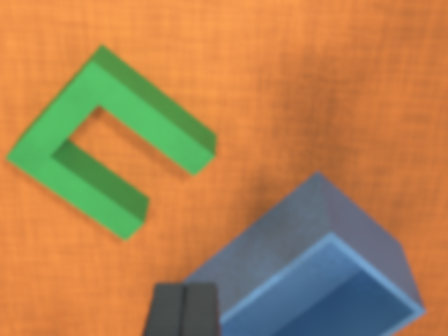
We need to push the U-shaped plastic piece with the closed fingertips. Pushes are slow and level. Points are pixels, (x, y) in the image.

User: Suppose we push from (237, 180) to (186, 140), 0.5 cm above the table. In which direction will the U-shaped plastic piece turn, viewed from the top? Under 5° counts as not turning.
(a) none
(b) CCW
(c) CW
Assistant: b
